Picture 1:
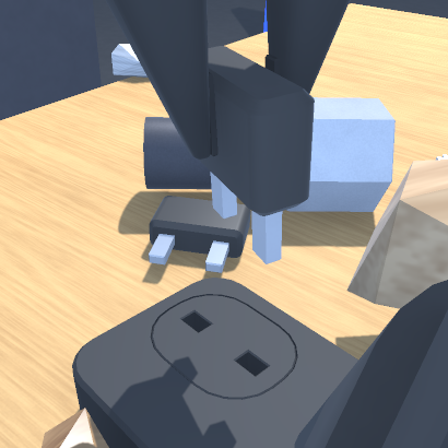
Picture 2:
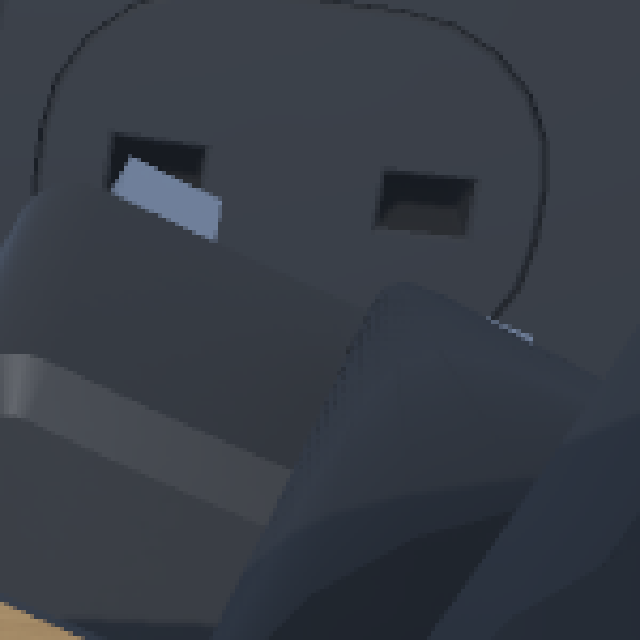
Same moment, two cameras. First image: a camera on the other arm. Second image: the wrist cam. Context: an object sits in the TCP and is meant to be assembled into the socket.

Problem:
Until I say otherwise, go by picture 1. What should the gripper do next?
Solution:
Tilt the object's rear end 4.8° right, pivoting on its leading end. Turn it 18.5° counterclockwise, as seen from its rear end. Move the object 4.0 mm left and 4.4 mm closer to the camera. Then push it straight in.
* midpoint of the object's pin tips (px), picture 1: (244, 233)
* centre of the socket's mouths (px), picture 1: (222, 341)
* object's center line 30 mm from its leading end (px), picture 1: (240, 115)
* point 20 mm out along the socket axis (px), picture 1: (225, 284)
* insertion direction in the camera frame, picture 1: [-0.02, 0.79, 0.61]
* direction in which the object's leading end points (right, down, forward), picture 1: [0.07, 0.78, 0.62]
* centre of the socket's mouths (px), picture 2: (291, 190)
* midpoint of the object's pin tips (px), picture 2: (319, 273)
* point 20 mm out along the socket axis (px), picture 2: (299, 280)
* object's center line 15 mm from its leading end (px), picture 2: (316, 383)
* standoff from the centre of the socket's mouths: 33.2 mm
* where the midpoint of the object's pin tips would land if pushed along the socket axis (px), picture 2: (301, 123)
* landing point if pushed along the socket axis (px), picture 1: (237, 331)
